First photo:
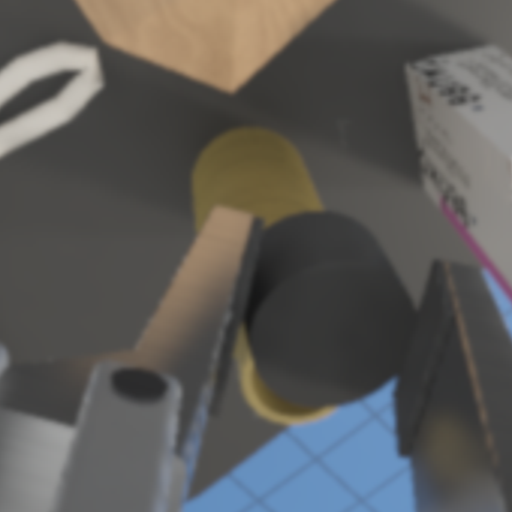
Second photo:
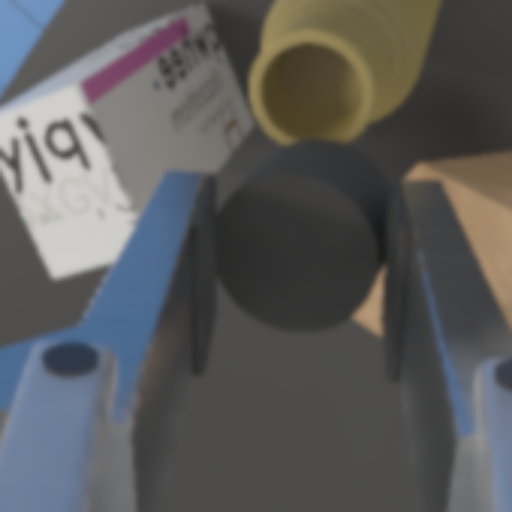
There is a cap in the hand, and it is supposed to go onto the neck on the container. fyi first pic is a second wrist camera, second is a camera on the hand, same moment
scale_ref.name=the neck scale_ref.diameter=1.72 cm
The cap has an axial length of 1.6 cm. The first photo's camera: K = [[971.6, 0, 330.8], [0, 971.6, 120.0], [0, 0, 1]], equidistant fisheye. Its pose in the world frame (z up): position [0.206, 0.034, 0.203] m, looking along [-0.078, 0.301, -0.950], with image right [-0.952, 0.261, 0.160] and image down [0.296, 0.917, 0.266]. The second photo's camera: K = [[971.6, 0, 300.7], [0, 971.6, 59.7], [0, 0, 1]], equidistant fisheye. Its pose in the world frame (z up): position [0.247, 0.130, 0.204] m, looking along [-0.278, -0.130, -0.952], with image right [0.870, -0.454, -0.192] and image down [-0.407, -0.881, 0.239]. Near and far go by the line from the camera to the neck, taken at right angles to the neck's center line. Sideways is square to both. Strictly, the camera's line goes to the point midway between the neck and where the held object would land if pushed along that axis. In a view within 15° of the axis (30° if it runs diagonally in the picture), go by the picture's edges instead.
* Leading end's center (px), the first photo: (311, 280)
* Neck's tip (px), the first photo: (299, 377)
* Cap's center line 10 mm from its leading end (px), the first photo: (326, 315)
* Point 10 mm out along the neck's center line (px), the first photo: (309, 413)
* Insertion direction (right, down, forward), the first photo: [-0.16, -0.27, 0.95]
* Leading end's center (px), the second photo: (321, 212)
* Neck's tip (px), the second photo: (311, 93)
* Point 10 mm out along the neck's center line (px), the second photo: (296, 115)
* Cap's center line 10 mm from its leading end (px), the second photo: (303, 239)
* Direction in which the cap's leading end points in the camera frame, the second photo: [0.25, -0.20, 0.95]
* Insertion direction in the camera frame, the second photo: [0.19, -0.24, 0.95]
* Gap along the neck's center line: 1.8 mm
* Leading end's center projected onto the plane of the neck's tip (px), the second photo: (324, 207)
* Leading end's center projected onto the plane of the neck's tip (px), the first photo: (309, 274)

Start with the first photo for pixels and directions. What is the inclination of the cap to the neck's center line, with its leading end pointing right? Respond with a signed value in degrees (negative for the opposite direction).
-2

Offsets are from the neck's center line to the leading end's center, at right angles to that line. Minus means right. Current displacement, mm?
-5.5 mm

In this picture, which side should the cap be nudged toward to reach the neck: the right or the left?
It should be nudged toward the left.

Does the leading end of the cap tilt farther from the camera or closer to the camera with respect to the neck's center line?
Closer

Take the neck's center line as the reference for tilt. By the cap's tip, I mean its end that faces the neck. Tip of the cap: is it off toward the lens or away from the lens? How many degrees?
Toward the lens, 4°

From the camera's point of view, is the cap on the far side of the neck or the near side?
The near side

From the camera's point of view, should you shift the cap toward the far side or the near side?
The far side

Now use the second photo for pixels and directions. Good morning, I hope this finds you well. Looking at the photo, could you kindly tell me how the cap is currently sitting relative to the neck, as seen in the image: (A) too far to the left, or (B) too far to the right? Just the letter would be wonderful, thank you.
B

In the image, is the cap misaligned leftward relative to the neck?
No
